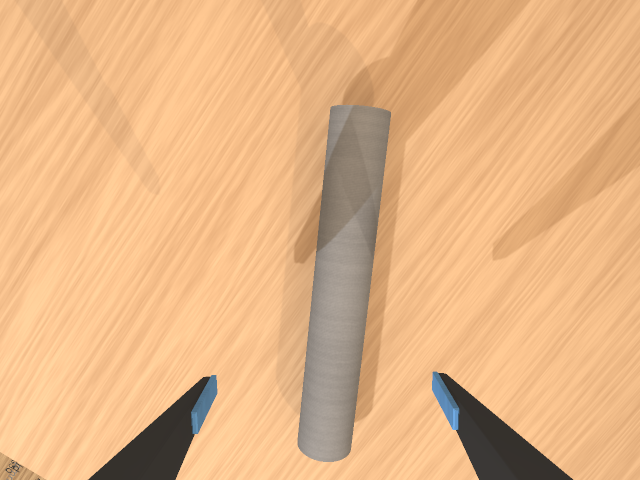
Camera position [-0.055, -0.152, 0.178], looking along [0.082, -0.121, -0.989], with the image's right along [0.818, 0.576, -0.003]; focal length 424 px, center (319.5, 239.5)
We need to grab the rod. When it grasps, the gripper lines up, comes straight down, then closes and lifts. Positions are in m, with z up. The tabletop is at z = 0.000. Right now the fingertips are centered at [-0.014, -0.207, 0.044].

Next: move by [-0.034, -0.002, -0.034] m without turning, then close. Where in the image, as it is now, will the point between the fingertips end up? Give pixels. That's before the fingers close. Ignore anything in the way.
[253, 300]

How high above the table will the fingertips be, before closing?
0.011 m

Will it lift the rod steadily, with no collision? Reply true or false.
false
